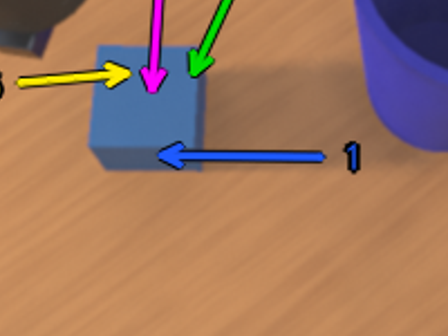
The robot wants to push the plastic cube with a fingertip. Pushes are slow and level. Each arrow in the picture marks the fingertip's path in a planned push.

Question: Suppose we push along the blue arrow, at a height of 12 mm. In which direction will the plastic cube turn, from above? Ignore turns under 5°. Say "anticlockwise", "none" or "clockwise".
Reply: clockwise
